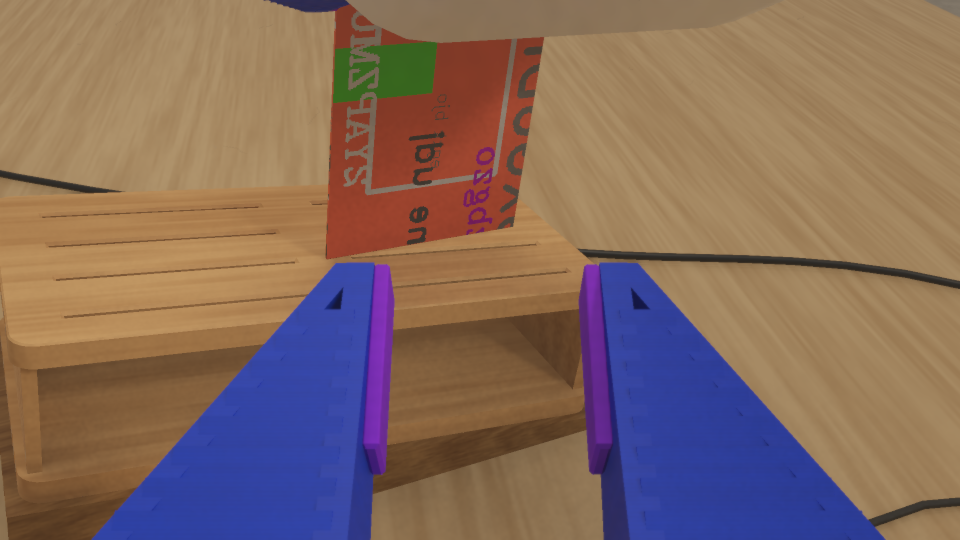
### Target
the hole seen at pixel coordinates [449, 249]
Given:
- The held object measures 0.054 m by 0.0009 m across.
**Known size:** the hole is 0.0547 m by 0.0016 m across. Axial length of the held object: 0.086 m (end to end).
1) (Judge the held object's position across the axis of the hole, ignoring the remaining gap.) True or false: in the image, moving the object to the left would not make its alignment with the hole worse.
False

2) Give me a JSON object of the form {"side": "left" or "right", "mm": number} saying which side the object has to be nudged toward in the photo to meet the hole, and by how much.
{"side": "right", "mm": 7.0}

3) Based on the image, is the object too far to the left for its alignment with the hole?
Yes

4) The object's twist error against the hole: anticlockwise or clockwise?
The twist error is anticlockwise.

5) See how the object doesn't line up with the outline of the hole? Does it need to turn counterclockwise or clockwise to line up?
clockwise

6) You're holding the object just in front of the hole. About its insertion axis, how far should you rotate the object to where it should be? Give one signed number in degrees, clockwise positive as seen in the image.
+2°

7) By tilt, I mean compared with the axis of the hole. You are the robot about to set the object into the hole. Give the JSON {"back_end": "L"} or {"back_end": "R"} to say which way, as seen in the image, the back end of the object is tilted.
{"back_end": "L"}

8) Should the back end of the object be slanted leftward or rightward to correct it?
It should be slanted rightward.

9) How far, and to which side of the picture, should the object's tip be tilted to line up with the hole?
2° to the left

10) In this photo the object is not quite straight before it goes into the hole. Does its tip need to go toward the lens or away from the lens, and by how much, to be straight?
Toward the lens, 7°

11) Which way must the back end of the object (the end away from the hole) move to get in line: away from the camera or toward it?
Away from the camera

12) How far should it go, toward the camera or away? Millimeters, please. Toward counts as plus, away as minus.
-3.3 mm

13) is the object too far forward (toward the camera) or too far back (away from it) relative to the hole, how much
too far forward, 3.3 mm
